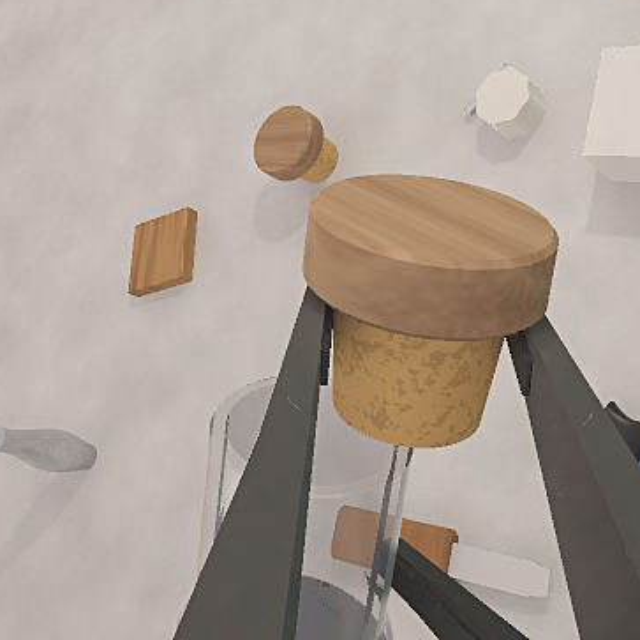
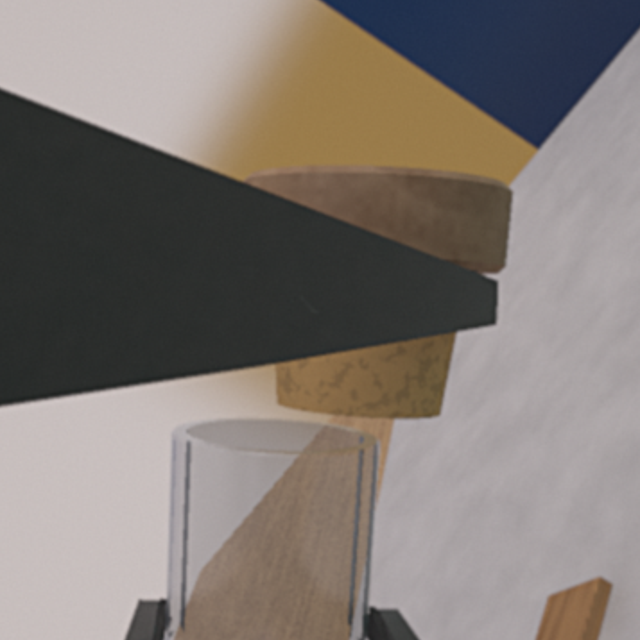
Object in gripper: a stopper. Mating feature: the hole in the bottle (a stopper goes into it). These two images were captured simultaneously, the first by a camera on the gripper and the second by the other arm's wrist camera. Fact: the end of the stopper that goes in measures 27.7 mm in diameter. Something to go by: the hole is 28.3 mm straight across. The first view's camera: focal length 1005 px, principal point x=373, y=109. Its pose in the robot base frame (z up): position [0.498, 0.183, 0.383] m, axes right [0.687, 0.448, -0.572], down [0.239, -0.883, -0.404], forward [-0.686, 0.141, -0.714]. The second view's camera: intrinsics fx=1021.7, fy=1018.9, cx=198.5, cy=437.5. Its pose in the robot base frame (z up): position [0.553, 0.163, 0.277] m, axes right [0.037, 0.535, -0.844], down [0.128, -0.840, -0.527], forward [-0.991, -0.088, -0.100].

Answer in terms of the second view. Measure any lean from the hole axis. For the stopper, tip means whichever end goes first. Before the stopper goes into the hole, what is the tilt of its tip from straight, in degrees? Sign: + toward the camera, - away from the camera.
+2.2°

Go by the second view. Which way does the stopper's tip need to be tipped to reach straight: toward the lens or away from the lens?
Away from the lens, by 2.2°.

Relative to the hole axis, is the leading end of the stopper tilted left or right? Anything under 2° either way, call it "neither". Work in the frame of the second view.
neither

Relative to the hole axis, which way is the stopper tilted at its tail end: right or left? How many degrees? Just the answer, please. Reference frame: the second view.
right, 0.9°

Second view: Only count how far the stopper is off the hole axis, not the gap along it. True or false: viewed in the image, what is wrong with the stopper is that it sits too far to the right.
True

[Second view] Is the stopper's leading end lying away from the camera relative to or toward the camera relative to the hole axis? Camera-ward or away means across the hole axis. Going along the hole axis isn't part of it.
toward

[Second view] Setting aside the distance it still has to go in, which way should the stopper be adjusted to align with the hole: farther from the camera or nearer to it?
Farther
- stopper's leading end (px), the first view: x=406, y=405
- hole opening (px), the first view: x=312, y=429
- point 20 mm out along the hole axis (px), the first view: x=327, y=319
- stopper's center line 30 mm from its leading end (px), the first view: x=431, y=232
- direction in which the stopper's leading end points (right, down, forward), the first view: [-0.12, 0.96, 0.24]
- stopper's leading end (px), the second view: x=357, y=408
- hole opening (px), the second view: x=275, y=434
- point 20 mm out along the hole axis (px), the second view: x=281, y=308
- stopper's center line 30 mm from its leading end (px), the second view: x=373, y=204
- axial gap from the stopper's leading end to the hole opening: 6.0 mm
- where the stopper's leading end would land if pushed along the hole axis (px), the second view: x=355, y=447
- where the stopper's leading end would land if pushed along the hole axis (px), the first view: x=401, y=437
